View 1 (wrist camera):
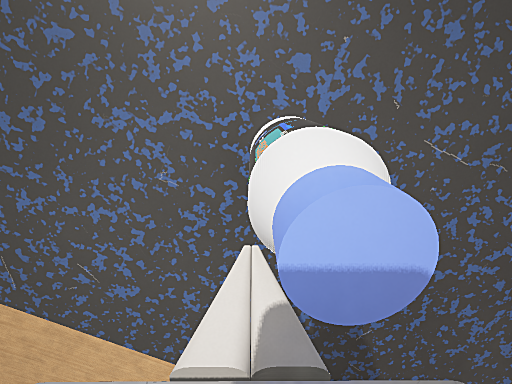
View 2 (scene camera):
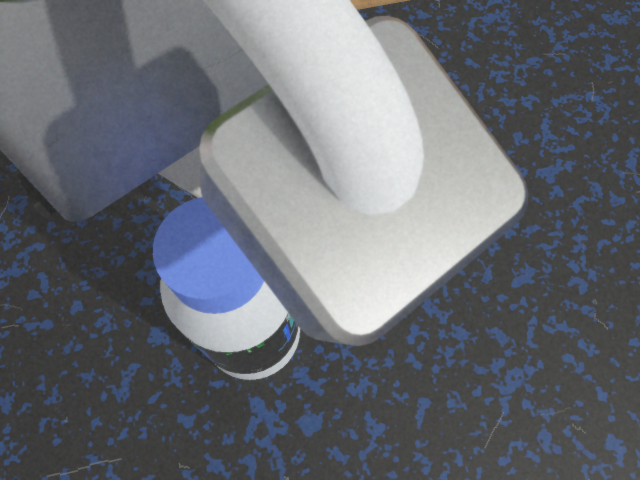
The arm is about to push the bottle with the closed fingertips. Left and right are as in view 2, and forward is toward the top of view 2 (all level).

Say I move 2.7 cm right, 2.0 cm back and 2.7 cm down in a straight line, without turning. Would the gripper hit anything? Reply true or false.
true
